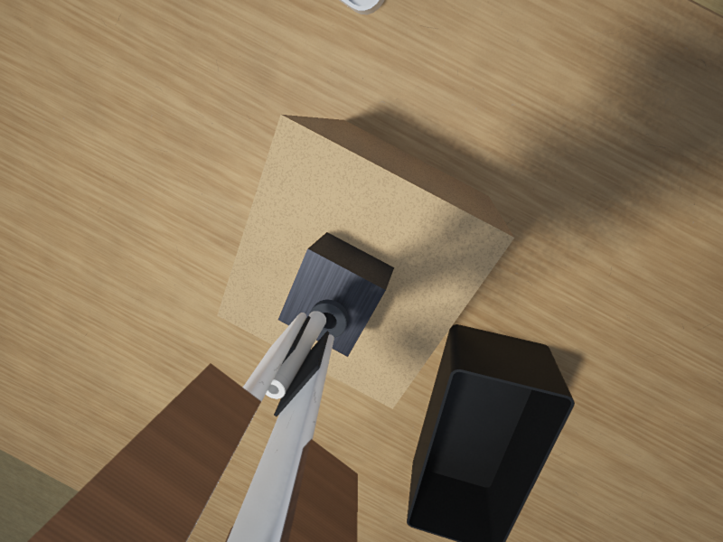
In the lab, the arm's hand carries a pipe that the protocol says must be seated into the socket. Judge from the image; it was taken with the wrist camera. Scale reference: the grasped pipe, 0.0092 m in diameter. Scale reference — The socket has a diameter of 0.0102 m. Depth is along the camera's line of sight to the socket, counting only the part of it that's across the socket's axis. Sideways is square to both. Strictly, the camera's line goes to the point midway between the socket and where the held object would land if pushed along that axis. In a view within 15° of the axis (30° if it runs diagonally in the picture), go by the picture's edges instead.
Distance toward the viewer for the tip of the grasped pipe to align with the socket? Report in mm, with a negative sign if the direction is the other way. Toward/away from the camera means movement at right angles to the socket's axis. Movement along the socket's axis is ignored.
-7.5

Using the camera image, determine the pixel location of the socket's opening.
(327, 321)

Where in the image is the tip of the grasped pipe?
(317, 319)

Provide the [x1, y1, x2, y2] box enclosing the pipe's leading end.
[308, 311, 326, 326]

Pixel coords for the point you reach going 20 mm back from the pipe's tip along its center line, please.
(302, 343)

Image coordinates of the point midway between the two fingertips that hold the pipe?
(302, 343)

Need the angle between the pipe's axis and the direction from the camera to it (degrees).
38

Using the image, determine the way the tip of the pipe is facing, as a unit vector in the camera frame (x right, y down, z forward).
[0.19, -0.38, 0.91]

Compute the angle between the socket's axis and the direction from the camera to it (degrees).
37

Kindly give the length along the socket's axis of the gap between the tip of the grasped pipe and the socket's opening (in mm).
12.7

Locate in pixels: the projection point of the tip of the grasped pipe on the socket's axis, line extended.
(319, 334)

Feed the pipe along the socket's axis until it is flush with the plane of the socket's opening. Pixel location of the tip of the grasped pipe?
(325, 306)
